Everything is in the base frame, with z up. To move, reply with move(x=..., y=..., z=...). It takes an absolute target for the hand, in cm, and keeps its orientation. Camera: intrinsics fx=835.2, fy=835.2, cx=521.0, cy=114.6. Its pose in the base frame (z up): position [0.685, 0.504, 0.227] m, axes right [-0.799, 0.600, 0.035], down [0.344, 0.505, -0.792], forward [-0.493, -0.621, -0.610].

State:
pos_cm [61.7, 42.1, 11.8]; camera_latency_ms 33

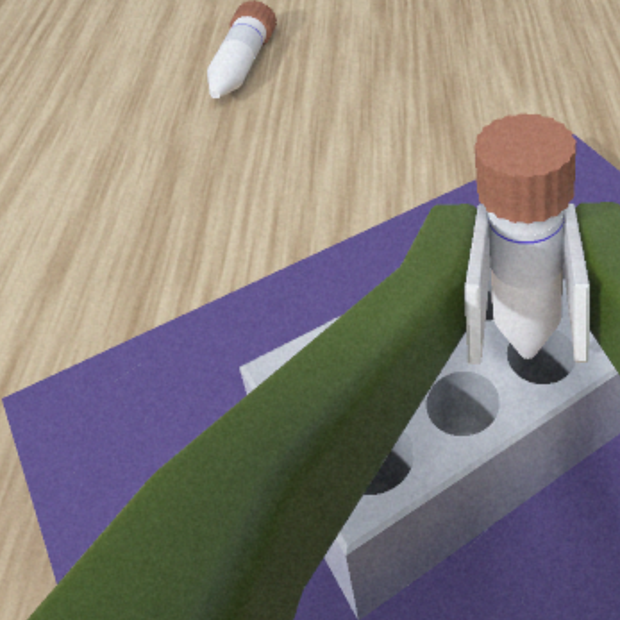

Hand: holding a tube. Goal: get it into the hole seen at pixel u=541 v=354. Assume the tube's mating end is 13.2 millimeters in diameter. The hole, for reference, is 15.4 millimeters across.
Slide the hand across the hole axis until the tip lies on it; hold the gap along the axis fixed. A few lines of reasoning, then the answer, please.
Now at [61.7, 42.1, 11.8]
Move by [-0.9, -0.6, 0.0]
x: 61.7 - 0.9 = 60.8
y: 42.1 - 0.6 = 41.5
z: 11.8 + 0.0 = 11.8
=> move(x=60.8, y=41.5, z=11.8)
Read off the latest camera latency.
33 ms
